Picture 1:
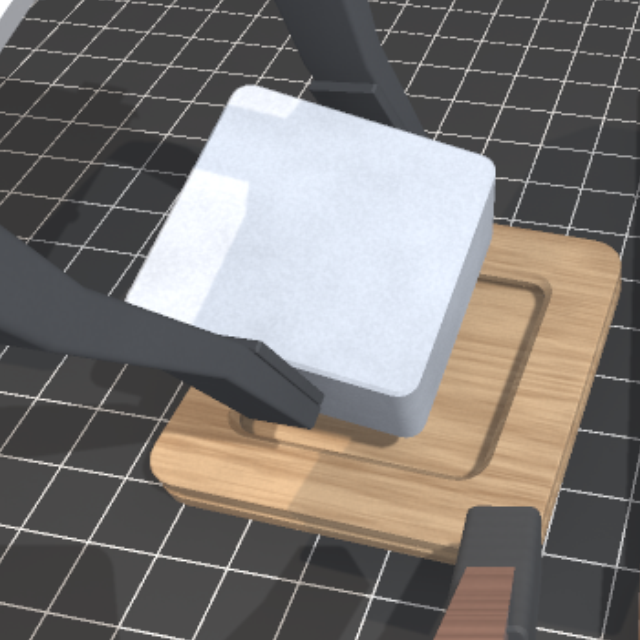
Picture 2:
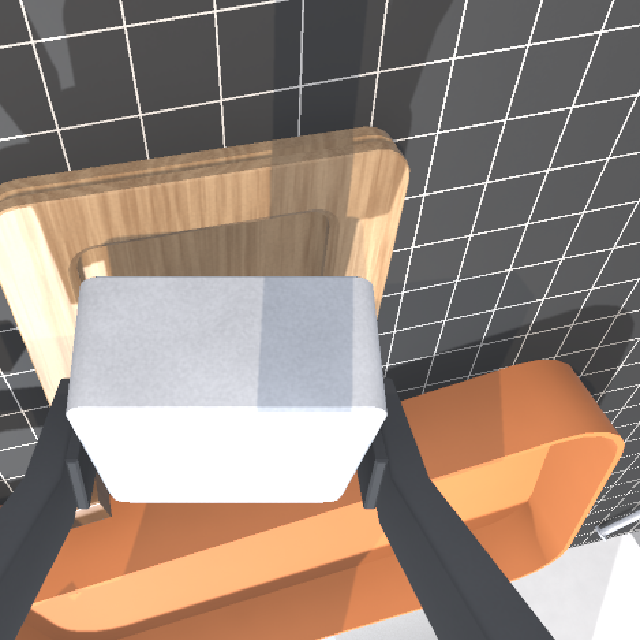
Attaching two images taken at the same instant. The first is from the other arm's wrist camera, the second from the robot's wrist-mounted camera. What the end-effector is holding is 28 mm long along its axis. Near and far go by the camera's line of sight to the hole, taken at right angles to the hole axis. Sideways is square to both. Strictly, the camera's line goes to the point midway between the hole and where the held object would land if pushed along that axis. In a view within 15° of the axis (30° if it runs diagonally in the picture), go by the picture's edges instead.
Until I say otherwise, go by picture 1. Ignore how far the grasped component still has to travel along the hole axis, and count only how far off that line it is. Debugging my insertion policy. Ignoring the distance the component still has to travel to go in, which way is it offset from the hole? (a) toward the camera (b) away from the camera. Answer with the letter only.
b
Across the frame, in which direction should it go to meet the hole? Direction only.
right
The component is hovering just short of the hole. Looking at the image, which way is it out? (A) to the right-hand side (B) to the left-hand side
B
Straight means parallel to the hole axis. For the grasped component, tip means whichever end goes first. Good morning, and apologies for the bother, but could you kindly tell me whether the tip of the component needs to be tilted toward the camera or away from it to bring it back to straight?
Toward
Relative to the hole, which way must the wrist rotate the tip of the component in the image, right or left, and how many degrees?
Right, 2 degrees
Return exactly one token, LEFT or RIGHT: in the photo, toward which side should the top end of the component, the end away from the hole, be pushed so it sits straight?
LEFT
